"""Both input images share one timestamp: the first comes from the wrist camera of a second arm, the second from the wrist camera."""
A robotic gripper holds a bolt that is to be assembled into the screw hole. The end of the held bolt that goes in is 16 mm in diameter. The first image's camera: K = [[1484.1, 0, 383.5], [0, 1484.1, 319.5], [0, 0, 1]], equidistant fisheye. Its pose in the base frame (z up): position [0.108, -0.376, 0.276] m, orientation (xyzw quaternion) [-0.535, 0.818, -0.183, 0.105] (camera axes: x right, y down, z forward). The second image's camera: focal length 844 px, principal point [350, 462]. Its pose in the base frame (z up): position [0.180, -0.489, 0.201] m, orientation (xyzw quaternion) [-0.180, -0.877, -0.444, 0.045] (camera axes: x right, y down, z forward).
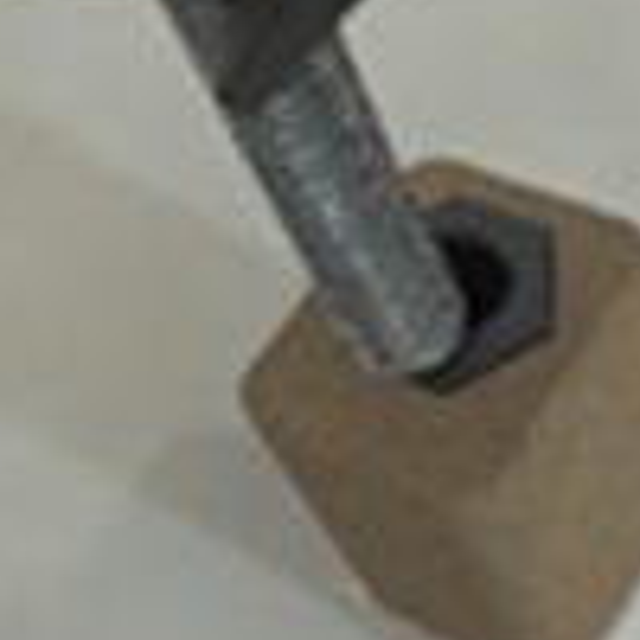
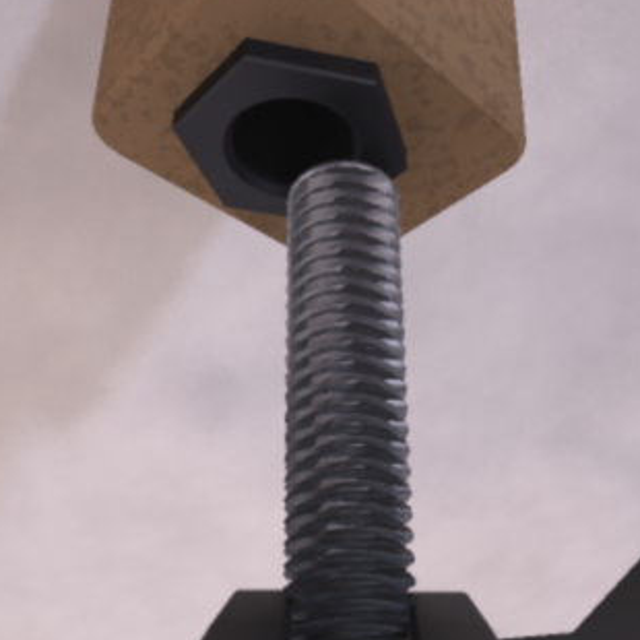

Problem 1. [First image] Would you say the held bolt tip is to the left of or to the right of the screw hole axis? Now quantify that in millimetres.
Left, 7.6 mm
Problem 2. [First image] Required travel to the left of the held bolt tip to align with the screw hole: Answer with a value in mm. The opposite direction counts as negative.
-7.6
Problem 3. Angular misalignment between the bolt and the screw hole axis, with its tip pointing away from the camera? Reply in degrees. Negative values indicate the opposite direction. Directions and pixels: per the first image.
2
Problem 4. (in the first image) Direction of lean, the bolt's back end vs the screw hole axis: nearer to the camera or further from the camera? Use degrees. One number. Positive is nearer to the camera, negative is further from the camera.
2
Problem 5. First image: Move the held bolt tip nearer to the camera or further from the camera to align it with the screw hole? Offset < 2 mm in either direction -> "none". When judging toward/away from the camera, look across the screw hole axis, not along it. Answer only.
Further
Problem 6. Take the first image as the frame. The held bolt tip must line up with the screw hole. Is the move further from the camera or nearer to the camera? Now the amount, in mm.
Further, 5.6 mm
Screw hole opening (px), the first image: [447, 283]
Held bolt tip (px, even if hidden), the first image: [404, 327]
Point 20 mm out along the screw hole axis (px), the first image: [407, 187]
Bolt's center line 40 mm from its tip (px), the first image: [307, 128]
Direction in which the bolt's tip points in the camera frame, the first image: [0.28, 0.55, 0.79]
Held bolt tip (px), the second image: [343, 196]
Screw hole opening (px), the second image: [292, 152]
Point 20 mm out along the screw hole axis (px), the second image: [287, 275]
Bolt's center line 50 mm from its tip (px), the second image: [348, 533]
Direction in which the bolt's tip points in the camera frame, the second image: [-0.02, -0.92, 0.38]
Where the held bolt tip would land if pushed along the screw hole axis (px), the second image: [343, 185]
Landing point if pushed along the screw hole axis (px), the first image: [408, 336]
